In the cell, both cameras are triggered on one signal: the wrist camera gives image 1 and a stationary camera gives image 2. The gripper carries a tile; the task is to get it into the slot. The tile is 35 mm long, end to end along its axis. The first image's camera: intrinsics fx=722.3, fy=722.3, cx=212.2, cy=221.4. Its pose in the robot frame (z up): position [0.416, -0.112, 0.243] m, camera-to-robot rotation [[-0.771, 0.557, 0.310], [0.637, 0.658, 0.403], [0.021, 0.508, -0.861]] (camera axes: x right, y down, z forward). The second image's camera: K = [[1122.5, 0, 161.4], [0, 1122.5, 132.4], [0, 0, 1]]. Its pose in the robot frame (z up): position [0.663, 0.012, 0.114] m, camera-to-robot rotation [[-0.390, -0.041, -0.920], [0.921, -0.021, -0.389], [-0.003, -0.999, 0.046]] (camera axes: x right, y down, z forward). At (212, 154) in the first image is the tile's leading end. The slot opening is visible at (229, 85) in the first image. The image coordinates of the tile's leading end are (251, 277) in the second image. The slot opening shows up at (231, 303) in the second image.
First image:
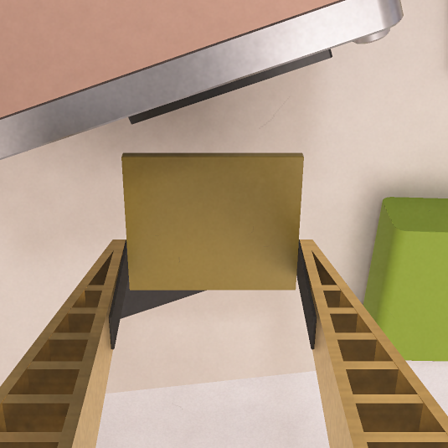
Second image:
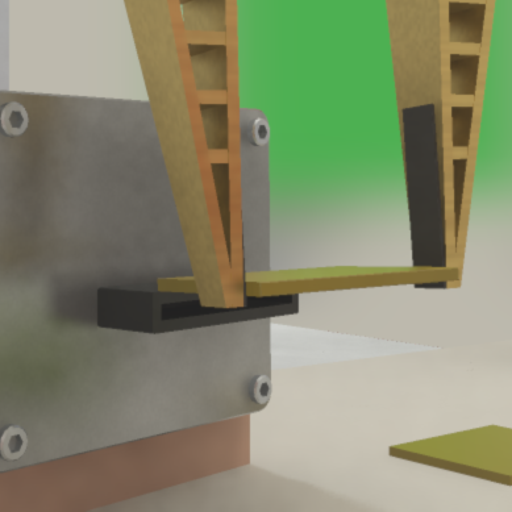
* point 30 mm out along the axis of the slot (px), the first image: (268, 197)
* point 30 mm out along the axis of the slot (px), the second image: (354, 315)
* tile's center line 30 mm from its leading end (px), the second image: (345, 280)
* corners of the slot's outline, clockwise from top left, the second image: (161, 304), (292, 288), (292, 303), (161, 320)
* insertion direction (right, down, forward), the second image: [-0.73, 0.03, 0.69]
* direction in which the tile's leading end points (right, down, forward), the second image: [-0.46, 0.10, 0.88]
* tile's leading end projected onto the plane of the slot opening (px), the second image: (204, 274)
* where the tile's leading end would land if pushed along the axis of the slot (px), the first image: (194, 107)
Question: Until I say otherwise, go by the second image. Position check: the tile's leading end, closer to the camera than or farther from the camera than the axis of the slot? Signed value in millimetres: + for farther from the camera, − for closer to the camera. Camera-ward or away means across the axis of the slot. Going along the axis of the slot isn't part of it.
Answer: -8.8
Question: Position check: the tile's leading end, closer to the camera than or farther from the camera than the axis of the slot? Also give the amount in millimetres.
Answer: closer, 8.8 mm
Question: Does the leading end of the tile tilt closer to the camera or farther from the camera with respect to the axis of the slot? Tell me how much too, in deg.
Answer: farther, 19°
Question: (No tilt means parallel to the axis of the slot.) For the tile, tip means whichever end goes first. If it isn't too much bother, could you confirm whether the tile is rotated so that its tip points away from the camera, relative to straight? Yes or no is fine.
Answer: Yes
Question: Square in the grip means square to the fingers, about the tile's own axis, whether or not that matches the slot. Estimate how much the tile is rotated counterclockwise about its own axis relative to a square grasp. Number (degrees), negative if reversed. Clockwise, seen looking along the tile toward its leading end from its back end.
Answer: 0
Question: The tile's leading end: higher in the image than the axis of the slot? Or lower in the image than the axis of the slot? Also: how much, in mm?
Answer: higher, 5.3 mm
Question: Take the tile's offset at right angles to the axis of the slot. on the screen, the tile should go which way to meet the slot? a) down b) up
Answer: a
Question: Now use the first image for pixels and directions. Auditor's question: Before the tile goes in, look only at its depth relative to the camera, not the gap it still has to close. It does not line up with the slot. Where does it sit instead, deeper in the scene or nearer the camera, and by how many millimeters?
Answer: Nearer the camera, 5.5 mm
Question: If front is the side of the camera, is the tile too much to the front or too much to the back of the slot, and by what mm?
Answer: Too much to the front, 5.5 mm.
